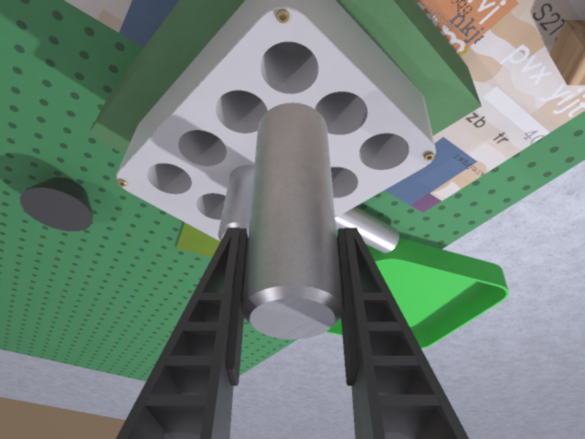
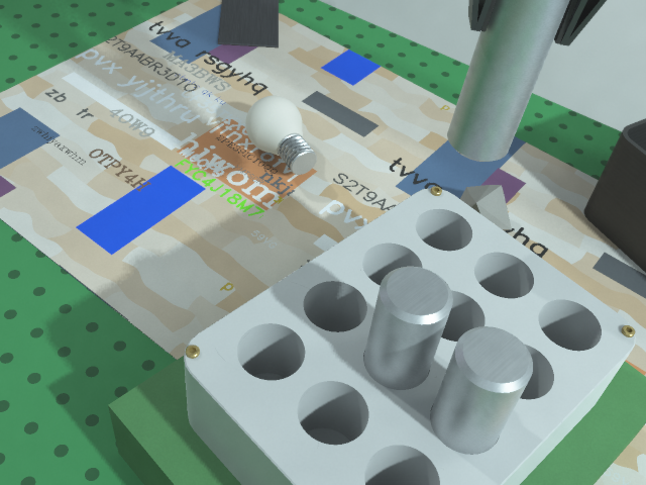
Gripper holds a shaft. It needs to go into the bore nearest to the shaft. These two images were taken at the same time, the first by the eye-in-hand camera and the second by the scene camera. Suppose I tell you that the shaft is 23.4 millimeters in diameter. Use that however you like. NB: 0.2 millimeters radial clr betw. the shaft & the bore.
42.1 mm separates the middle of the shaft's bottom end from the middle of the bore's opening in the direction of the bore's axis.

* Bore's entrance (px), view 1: (289, 69)
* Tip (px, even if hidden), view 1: (292, 129)
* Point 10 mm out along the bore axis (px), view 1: (287, 83)
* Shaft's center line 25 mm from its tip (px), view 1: (292, 180)
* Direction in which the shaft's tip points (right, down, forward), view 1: [0.00, -0.75, 0.66]
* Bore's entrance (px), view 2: (444, 229)
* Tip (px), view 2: (476, 145)
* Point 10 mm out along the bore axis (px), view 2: (449, 212)
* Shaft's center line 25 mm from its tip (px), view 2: (497, 88)
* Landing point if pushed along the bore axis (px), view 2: (452, 223)
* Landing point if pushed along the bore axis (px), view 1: (298, 60)
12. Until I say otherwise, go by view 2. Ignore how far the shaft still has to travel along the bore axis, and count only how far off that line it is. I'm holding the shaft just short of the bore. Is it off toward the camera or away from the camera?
It's off away from the camera.
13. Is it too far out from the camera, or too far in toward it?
Too far out from the camera, 4.8 mm.
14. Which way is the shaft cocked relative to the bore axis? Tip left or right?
Left
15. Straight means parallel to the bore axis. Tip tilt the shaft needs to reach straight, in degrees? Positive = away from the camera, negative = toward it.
+3°
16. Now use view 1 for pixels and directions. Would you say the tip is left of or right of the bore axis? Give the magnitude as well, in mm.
3.2 mm right
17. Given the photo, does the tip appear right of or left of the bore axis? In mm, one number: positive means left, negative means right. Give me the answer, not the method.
-3.2
